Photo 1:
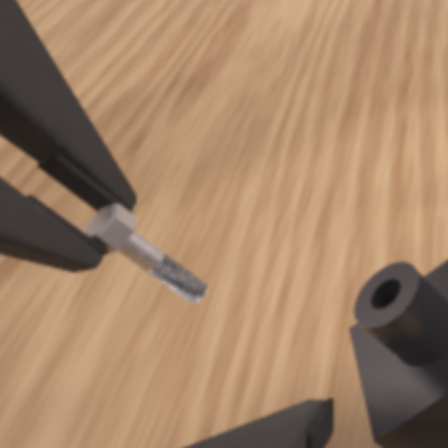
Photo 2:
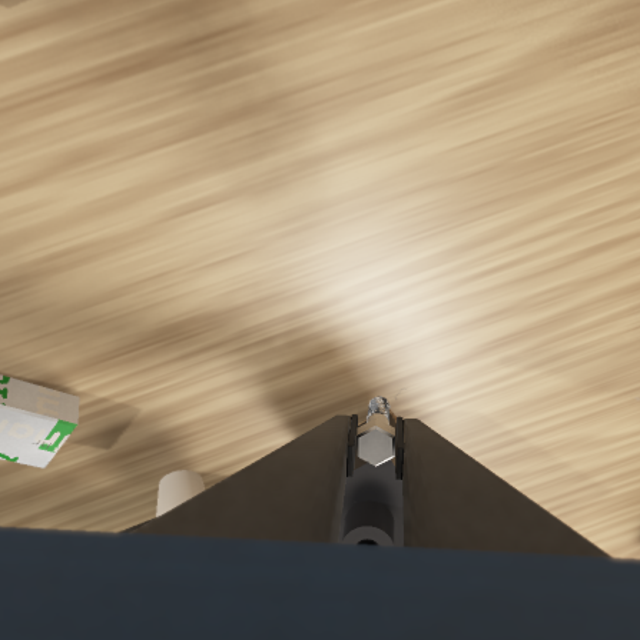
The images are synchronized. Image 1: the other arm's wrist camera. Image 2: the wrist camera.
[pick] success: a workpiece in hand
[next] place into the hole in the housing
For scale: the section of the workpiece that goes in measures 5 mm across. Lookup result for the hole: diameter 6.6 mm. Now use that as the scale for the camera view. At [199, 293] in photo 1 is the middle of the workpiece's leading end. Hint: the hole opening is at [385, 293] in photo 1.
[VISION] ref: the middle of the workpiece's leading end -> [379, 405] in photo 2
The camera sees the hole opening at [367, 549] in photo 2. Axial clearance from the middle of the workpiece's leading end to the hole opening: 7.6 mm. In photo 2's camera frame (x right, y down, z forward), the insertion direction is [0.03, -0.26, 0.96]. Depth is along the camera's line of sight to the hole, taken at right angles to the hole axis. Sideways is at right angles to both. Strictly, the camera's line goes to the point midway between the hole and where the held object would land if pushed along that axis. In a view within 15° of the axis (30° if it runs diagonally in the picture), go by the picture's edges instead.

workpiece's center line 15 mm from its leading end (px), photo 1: [137, 249]
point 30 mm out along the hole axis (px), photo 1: [265, 180]
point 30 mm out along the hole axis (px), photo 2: [362, 626]
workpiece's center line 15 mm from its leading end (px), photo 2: [377, 430]
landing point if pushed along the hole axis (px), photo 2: [380, 394]
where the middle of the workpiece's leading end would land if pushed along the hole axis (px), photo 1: [227, 314]
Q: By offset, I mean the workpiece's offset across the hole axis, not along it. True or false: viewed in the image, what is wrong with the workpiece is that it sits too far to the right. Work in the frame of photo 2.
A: True
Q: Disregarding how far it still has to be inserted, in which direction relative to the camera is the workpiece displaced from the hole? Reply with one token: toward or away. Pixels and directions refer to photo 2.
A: toward
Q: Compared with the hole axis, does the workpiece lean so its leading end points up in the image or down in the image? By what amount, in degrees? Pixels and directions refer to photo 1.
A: 1 degree up
